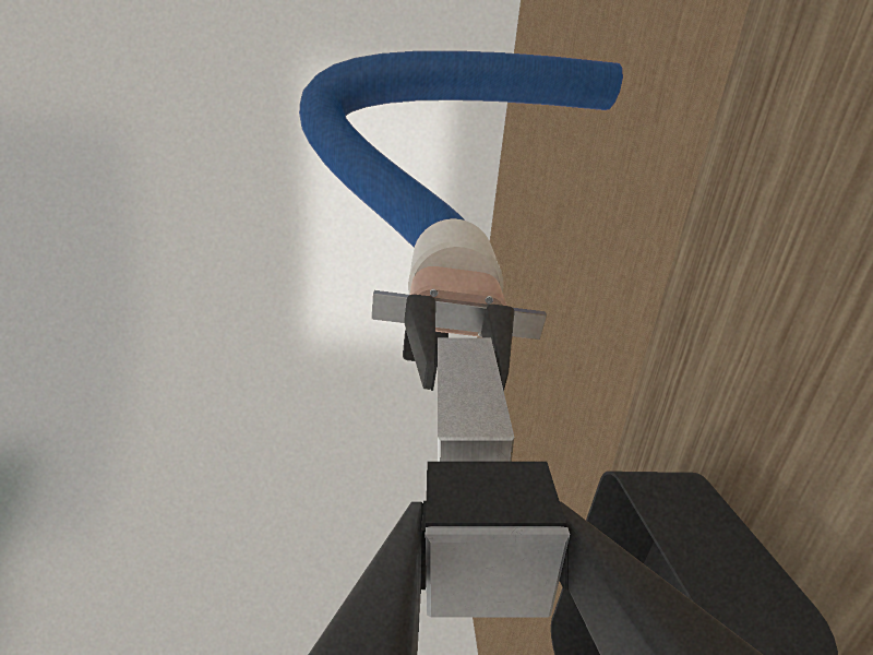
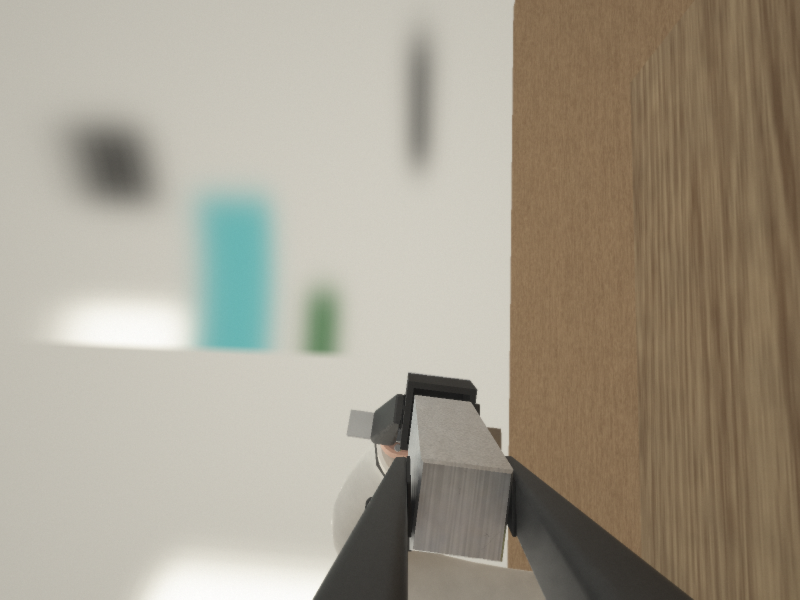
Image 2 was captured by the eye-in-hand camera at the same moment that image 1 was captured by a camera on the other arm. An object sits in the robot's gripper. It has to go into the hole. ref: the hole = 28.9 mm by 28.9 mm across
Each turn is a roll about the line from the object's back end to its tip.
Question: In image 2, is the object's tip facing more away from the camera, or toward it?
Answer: Away
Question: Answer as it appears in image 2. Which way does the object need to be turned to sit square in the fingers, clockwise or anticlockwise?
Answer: Anticlockwise
